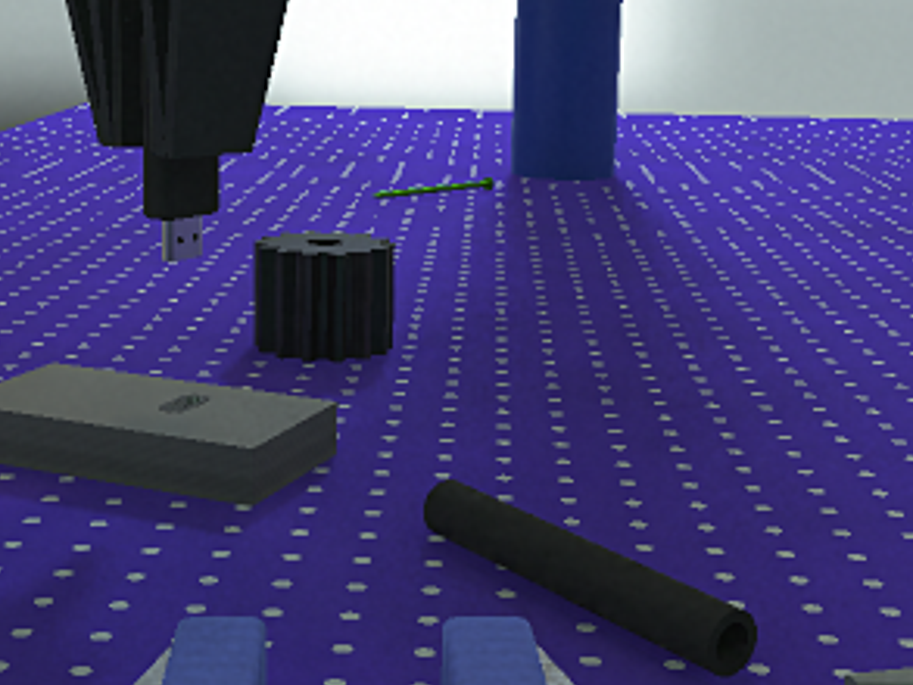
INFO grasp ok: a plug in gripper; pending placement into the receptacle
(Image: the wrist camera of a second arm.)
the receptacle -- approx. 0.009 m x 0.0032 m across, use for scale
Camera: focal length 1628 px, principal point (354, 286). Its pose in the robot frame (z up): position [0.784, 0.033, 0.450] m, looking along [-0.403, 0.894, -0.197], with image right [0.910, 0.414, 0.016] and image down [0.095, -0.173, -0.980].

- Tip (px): (182, 258)
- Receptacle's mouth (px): (184, 403)
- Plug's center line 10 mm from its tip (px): (181, 195)
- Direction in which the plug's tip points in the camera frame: [-0.02, 0.98, 0.20]
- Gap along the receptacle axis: 24 mm
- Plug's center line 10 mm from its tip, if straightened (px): (181, 195)
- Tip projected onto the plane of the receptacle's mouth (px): (182, 402)
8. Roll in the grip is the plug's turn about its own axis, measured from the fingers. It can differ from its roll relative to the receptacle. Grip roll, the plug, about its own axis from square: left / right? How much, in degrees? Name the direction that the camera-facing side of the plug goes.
Can't tell exactly from this view: probably between 8° right and 36° right. A closer look or another angle would help.
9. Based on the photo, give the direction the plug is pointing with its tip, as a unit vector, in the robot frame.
[0.00, 0.00, -1.00]
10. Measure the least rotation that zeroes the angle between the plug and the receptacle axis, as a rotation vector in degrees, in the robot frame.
[0, 0, 0]
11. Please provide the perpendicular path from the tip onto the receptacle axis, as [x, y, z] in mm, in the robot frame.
[0.5, -0.3, 0.0]
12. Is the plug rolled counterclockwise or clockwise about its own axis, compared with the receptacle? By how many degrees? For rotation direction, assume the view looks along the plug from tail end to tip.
Hard to tell from this view: probably between 35° clockwise and 7° clockwise. A closer look or another angle would help.
